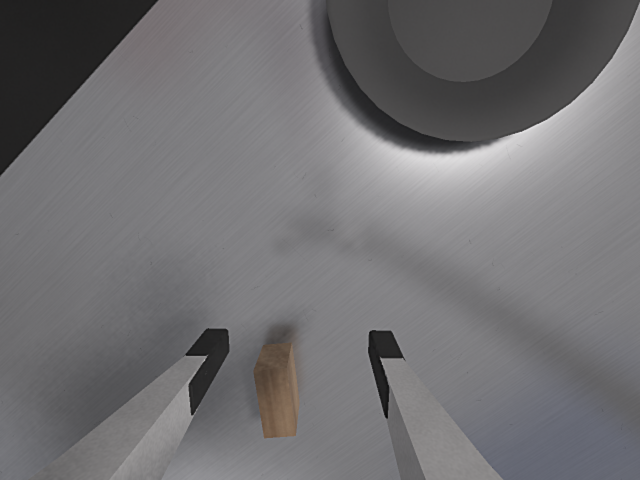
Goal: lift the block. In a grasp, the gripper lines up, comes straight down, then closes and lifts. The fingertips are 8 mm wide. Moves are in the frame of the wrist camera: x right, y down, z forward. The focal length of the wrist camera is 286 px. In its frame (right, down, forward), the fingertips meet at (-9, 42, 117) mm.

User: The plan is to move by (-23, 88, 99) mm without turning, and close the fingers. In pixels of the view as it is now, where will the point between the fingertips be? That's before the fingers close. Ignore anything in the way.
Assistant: (278, 412)

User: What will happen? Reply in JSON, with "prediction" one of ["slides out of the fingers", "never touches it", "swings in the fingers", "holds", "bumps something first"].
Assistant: {"prediction": "holds"}

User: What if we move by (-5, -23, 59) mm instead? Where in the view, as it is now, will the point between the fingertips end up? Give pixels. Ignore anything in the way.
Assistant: (297, 270)

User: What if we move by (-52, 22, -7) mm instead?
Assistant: (162, 405)

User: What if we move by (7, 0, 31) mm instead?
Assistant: (315, 319)

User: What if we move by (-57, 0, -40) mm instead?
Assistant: (74, 394)

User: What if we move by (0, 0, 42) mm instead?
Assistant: (304, 314)

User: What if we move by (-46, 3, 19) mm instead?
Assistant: (203, 334)

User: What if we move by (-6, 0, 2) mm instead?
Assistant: (284, 339)

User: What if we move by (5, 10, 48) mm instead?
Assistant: (313, 330)
